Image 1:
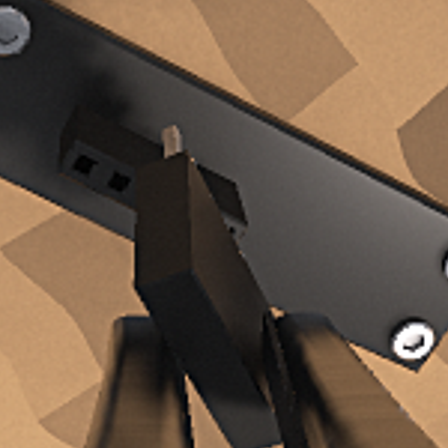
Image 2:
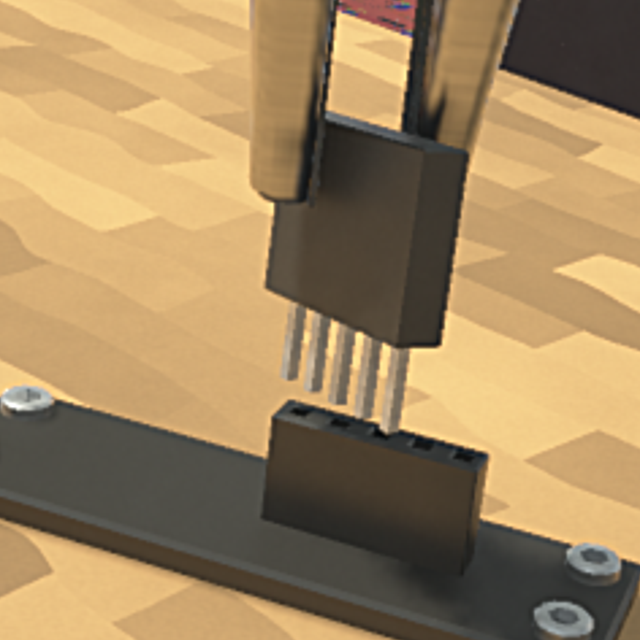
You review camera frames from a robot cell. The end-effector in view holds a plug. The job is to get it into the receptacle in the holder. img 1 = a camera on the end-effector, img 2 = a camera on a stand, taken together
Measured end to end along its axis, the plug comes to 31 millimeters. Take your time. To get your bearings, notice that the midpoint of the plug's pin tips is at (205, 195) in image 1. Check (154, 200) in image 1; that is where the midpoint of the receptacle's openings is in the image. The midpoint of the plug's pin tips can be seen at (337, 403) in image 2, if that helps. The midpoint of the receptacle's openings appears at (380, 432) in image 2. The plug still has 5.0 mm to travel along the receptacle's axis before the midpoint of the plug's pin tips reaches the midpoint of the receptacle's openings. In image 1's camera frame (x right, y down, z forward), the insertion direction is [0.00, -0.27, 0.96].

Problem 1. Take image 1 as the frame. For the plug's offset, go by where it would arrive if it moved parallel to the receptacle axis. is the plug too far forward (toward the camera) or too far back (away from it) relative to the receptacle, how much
too far forward, 1.7 mm
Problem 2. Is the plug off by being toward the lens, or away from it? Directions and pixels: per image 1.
Toward the lens, 1.7 mm.
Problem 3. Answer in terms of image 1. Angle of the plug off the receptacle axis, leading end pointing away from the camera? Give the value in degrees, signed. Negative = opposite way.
-10
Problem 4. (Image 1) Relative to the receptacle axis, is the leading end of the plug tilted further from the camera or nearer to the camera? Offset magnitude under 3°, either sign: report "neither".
Nearer
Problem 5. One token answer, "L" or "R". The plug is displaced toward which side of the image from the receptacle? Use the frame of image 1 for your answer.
R
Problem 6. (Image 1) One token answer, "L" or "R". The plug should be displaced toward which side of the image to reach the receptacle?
L
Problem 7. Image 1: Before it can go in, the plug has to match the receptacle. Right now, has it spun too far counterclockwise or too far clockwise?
clockwise
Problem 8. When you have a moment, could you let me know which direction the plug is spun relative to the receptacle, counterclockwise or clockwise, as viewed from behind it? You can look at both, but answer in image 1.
Clockwise
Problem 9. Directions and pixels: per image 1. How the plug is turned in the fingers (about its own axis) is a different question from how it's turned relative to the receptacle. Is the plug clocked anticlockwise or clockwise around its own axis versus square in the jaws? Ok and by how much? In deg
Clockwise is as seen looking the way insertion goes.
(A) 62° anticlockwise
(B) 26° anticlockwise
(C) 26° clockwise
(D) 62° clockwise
B
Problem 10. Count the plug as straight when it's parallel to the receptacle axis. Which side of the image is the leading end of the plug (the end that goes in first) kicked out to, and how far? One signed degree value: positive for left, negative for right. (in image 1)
-4°
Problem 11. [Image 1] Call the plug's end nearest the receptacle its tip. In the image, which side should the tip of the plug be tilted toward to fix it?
Left
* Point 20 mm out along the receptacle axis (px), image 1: (163, 273)
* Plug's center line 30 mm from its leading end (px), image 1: (216, 362)
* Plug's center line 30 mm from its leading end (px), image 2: (372, 141)
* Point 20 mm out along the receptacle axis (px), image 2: (401, 274)
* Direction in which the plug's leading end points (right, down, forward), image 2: [-0.14, 0.97, 0.20]
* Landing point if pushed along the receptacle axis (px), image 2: (332, 442)
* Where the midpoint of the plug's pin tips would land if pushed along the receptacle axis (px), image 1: (202, 180)
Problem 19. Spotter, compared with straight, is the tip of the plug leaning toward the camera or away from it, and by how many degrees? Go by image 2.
Toward the camera, 11°
